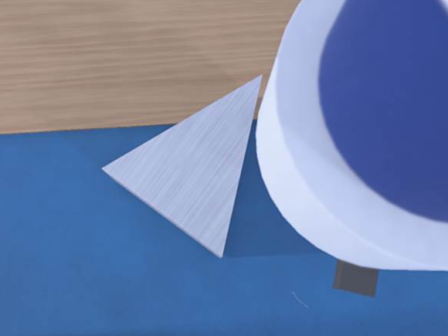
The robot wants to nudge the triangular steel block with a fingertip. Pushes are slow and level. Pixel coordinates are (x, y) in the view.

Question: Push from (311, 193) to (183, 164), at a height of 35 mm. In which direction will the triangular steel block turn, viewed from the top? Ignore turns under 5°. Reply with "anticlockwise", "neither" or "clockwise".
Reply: neither
